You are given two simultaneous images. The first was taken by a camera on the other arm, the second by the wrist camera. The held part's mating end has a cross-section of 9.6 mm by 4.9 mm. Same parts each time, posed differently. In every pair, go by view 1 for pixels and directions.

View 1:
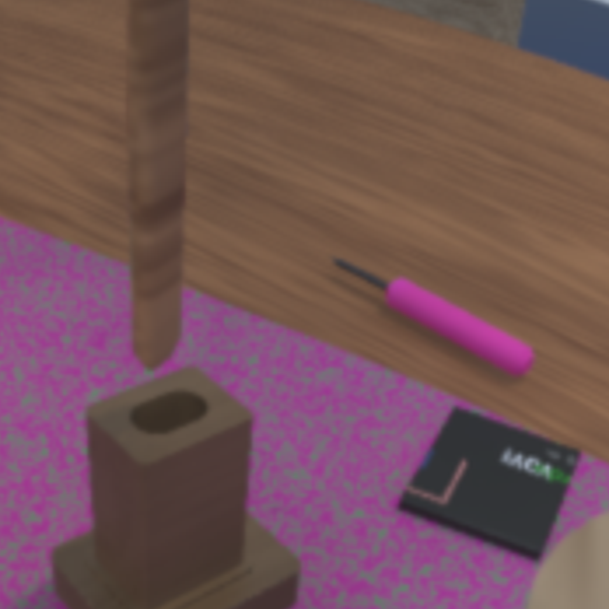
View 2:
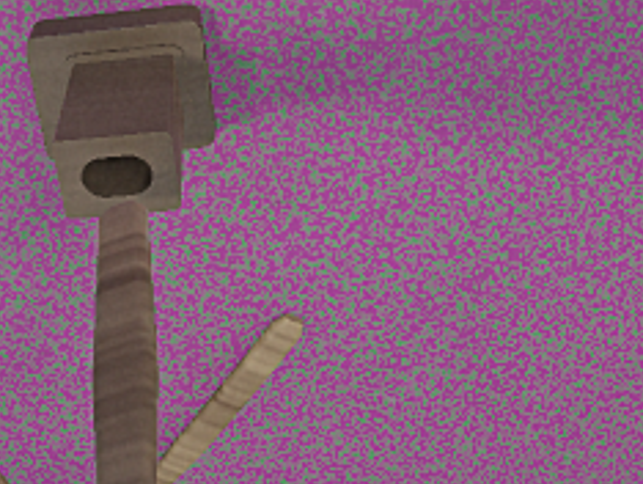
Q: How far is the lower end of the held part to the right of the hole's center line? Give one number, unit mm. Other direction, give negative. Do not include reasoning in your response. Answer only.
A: -2.0
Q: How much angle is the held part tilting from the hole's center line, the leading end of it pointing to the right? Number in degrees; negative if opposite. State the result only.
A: 0
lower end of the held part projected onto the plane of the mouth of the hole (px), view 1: (157, 413)
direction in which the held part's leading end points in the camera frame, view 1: [-0.07, 0.62, 0.78]
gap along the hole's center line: 11.1 mm

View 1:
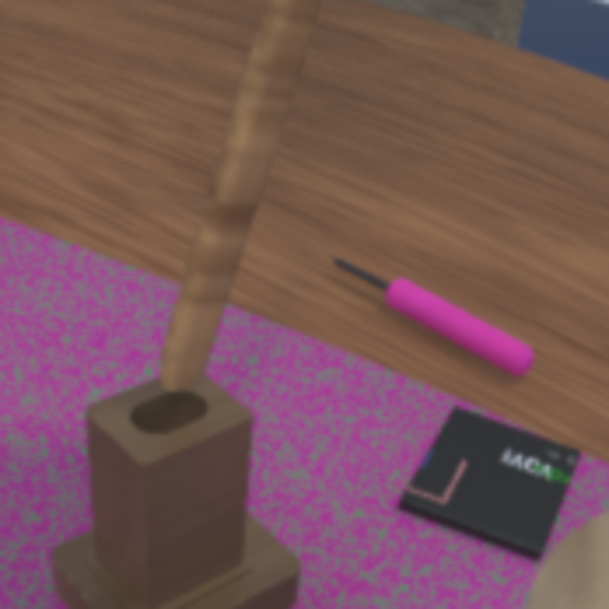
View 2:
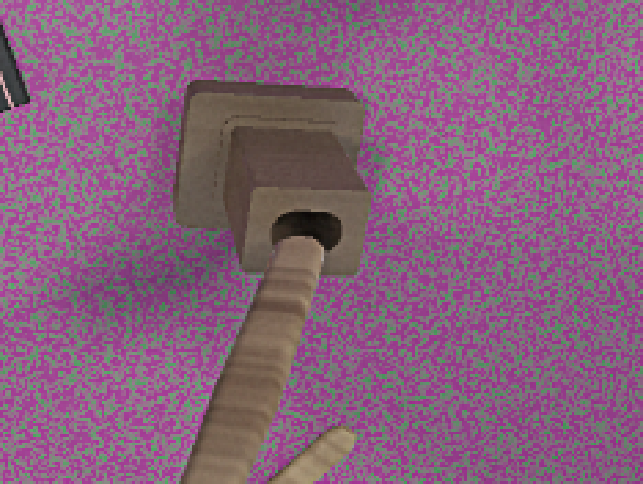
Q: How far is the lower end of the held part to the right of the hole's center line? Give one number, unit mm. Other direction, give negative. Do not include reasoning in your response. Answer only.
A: 1.2
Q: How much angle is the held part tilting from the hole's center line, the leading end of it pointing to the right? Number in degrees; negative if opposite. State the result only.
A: -14
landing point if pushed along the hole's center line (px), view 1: (176, 407)
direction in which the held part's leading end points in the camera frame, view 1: [-0.29, 0.82, 0.50]
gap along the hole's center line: 4.6 mm
